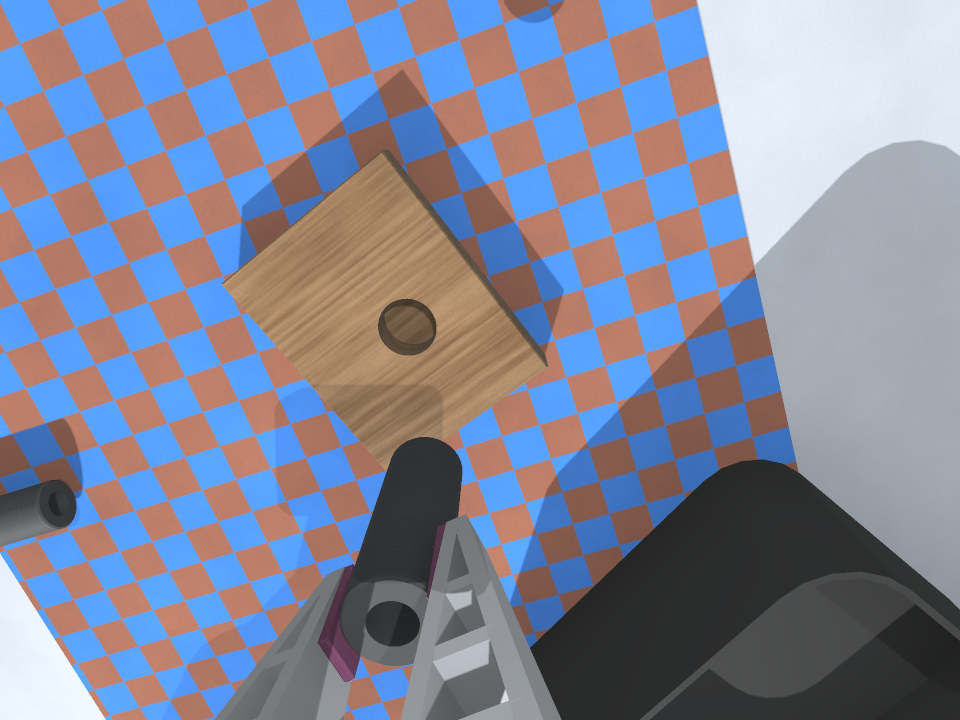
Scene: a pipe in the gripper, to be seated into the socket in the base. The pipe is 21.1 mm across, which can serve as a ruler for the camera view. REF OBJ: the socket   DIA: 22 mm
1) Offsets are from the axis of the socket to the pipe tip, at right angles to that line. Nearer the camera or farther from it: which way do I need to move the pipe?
Nearer the camera.

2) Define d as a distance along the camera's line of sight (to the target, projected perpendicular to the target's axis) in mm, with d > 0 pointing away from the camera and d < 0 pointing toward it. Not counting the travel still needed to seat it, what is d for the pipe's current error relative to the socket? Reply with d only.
19.0

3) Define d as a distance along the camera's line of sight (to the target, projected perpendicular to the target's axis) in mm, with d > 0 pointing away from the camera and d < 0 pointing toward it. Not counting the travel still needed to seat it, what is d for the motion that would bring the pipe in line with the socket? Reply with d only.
-19.0

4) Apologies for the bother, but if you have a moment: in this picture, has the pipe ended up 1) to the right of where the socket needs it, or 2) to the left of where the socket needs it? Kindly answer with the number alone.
1

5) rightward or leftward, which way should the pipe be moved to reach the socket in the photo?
leftward
